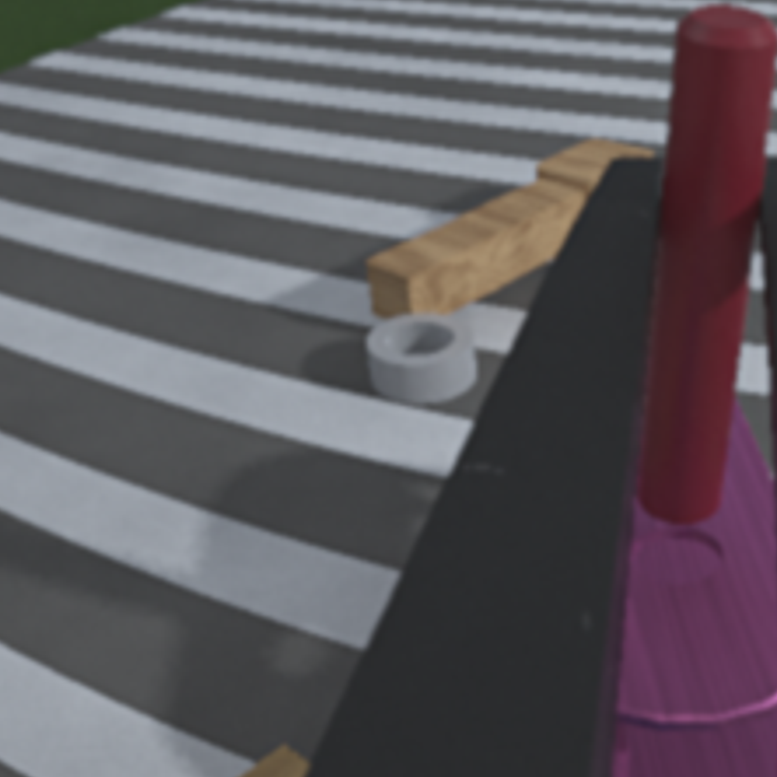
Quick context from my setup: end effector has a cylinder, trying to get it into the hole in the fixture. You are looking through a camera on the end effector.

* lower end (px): [678, 504]
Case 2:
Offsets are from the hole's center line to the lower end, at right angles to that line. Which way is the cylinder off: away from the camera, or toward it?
away
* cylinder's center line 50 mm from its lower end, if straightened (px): [679, 128]
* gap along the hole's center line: 3.9 mm
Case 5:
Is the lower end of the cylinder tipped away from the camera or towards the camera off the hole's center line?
away
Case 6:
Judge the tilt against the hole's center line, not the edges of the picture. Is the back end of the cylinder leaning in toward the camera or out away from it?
toward
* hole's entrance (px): [676, 554]
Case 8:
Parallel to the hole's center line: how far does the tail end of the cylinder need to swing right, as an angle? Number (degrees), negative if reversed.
-4
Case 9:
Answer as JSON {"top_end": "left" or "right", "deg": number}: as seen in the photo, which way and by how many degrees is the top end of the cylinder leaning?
{"top_end": "right", "deg": 4}
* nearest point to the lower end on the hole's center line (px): [676, 530]
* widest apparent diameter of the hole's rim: 93 px
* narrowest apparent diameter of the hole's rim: 57 px
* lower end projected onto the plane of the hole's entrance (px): [677, 528]
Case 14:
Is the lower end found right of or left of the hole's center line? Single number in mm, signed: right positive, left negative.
0.1
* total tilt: 6 degrees
